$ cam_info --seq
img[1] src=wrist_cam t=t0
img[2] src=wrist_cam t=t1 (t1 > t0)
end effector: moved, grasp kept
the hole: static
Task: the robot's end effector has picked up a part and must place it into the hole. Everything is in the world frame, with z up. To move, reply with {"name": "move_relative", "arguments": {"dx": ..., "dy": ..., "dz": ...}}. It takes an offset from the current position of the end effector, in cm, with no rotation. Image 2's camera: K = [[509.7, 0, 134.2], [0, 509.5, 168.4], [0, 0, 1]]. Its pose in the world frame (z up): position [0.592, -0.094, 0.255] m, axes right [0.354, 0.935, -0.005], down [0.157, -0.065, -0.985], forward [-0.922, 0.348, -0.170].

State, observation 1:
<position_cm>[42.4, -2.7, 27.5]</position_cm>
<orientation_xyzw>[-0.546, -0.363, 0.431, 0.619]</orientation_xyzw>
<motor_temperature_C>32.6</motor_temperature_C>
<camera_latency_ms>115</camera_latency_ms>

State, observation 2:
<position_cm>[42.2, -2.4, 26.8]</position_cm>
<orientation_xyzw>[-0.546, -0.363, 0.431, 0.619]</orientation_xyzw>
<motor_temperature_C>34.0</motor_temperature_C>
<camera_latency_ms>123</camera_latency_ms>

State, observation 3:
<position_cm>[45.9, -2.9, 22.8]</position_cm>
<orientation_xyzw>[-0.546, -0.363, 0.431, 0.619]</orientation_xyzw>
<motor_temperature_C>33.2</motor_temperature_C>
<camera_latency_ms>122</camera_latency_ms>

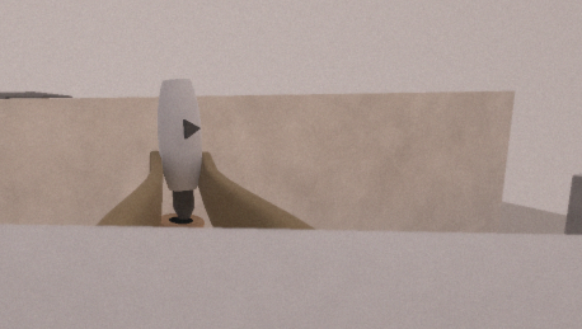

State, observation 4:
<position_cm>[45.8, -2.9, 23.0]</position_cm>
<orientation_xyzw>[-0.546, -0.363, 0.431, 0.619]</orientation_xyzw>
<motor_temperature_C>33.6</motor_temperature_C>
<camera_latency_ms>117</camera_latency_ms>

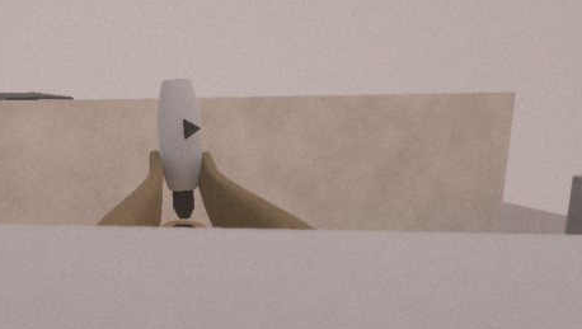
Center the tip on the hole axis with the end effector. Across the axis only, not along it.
{"name": "move_relative", "arguments": {"dx": 0.0, "dy": 0.0, "dz": 0.0}}

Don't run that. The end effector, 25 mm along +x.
{"name": "move_relative", "arguments": {"dx": 2.5, "dy": 0.0, "dz": 0.0}}
